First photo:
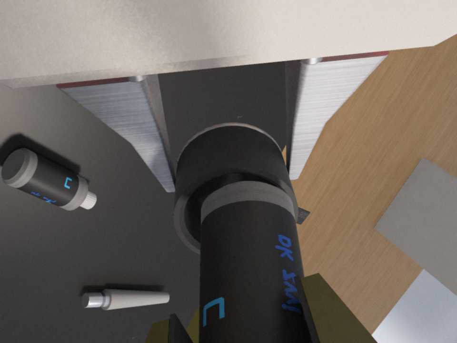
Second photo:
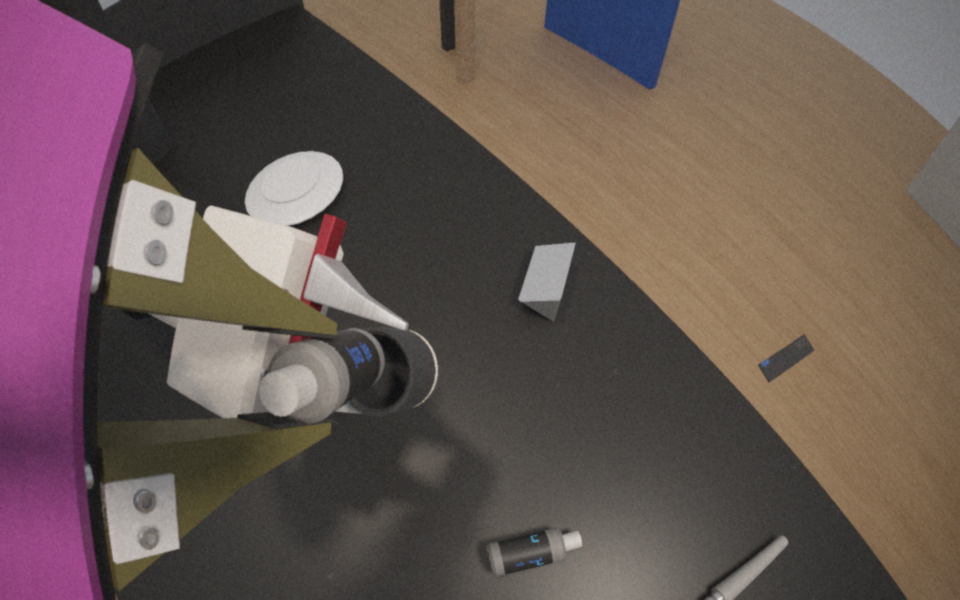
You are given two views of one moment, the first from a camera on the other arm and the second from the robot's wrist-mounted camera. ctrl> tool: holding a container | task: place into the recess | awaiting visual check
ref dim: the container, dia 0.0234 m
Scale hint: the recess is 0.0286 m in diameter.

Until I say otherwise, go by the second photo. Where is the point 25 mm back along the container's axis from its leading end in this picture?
[331, 370]

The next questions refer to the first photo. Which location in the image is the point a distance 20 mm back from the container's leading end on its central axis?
[251, 276]

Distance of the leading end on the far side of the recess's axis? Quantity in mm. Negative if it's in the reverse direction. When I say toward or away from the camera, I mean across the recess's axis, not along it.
-6.8

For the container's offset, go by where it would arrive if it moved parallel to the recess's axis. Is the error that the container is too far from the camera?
No

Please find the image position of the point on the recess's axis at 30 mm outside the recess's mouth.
[247, 311]

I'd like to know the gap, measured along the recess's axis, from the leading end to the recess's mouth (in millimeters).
2.8

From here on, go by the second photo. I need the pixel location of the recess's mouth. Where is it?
[373, 371]

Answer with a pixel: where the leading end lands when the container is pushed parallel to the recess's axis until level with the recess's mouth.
[360, 358]

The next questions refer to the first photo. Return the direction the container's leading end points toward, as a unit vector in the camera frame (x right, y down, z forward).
[-0.03, -0.76, 0.65]

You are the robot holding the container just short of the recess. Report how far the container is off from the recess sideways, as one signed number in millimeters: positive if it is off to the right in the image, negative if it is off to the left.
+3.2 mm

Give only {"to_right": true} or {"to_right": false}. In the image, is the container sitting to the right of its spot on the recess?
{"to_right": true}

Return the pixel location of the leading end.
[246, 204]

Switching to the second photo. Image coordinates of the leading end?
[356, 358]

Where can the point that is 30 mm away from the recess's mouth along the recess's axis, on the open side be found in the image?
[327, 376]

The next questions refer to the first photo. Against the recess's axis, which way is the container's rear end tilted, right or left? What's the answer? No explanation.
left

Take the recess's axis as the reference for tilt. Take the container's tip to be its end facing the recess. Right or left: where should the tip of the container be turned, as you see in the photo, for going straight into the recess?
left

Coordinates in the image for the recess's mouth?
[236, 218]

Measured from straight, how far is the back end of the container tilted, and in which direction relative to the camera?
14°, away from the camera

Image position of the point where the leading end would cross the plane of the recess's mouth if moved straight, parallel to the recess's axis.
[245, 197]

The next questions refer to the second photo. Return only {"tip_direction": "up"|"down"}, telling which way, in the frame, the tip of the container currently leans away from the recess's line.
{"tip_direction": "up"}
